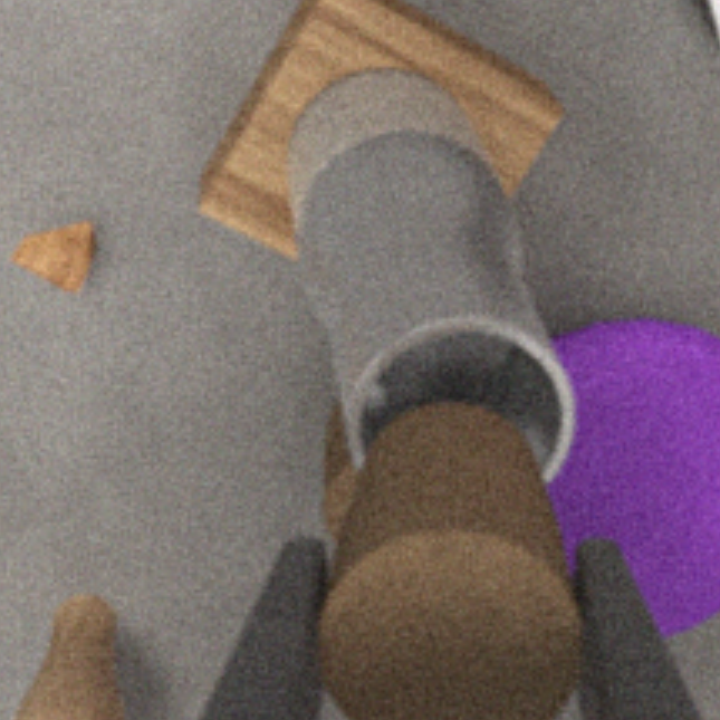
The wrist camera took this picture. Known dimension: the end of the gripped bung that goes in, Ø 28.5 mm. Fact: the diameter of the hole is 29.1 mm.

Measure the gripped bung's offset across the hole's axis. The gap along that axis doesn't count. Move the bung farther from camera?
No
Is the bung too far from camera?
Yes
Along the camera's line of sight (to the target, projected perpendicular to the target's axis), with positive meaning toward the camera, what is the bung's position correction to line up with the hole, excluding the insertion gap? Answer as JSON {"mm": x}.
{"mm": 2}
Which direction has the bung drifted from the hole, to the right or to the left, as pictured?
It has drifted to the left.
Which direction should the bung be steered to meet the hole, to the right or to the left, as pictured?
It should be steered to the right.
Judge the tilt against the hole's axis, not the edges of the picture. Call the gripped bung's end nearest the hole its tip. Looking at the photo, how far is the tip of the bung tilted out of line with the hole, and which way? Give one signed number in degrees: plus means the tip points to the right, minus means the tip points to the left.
6.8°
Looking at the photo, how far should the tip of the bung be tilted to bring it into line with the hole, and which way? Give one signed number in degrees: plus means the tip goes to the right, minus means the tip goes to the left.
-6.8°
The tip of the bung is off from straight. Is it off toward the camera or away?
away
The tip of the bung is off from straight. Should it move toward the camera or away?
toward
